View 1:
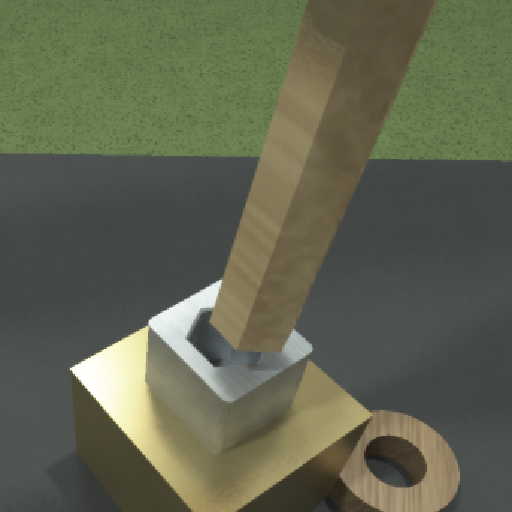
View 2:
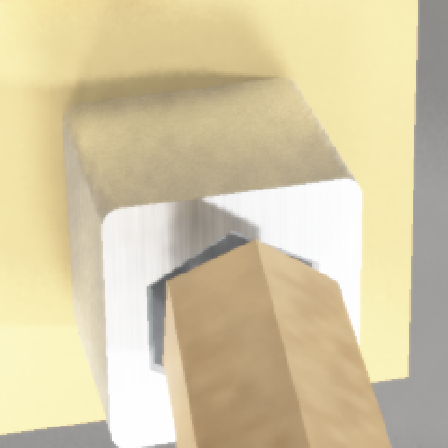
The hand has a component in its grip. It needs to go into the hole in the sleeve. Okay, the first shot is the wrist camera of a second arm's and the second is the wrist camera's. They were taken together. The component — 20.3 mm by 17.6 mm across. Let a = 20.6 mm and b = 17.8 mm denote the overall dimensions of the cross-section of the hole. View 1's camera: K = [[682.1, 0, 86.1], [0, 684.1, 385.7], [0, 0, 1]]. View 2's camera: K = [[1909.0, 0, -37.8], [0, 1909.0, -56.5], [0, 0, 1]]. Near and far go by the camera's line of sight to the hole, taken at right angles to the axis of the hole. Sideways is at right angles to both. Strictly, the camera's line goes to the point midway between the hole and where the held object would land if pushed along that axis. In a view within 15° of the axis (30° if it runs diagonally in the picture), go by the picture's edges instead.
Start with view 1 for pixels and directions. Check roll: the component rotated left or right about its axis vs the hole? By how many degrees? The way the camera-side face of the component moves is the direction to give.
Left, 4°
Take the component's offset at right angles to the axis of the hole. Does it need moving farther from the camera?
Yes.
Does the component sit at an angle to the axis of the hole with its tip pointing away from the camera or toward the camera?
Toward
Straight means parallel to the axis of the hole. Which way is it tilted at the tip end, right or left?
left
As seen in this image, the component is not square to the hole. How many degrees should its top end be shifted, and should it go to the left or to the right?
5 degrees, to the left
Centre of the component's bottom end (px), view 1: (252, 324)
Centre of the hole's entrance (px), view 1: (229, 335)
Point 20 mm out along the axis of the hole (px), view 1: (241, 277)
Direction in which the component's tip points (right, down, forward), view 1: [-0.08, 0.64, 0.76]
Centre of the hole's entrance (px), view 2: (234, 317)
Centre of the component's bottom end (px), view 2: (249, 322)
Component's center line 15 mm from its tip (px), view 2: (271, 412)
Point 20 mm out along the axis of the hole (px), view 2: (285, 431)
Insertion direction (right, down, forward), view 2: [-0.13, -0.39, 0.91]
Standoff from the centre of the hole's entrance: 8.9 mm
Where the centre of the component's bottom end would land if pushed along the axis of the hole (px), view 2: (228, 275)
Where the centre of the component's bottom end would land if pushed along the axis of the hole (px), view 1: (246, 348)
